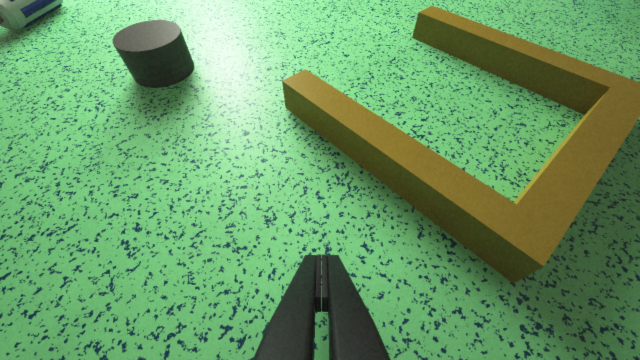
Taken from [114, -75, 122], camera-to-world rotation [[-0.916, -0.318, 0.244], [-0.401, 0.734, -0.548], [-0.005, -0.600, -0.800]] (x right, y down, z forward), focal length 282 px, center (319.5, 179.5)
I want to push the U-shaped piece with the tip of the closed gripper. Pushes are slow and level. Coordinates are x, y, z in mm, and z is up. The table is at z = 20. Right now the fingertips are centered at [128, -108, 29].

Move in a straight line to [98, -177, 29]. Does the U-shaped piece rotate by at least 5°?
No

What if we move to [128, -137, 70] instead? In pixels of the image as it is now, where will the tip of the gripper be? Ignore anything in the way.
[362, 114]

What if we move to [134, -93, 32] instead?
[285, 295]

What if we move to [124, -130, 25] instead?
[353, 218]

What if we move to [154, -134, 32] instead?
[288, 174]

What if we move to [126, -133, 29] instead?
[351, 204]
